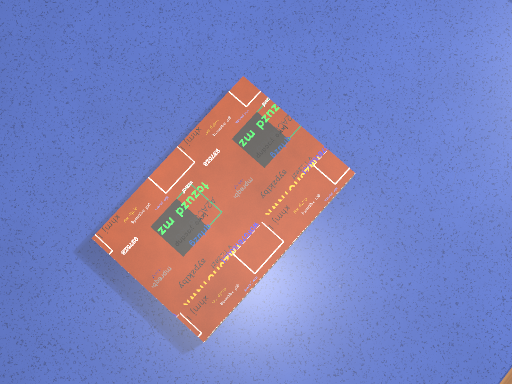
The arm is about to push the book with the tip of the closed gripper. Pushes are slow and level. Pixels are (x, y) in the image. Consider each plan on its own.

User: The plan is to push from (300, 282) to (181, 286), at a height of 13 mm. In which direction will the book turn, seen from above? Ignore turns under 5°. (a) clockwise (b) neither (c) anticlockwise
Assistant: a

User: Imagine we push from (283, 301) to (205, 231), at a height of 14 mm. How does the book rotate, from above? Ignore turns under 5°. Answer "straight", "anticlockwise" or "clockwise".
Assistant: clockwise

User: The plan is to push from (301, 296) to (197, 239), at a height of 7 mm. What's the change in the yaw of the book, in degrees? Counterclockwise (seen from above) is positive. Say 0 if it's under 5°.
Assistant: -29

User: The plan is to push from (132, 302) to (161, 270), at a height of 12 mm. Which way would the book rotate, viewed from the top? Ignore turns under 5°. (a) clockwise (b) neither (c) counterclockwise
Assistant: b

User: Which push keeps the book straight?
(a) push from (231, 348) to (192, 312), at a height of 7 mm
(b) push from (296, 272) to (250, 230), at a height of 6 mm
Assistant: (b)
